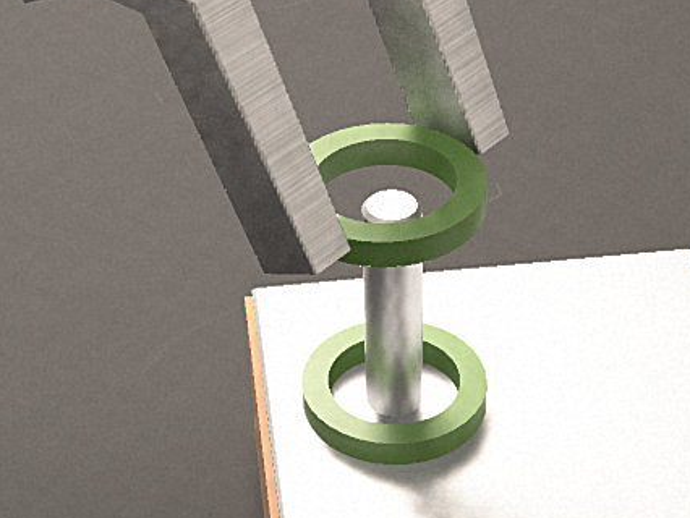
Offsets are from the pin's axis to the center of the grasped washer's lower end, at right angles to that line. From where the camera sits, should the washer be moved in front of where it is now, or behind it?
behind
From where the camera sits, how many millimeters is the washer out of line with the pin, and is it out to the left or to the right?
1.0 mm, to the left
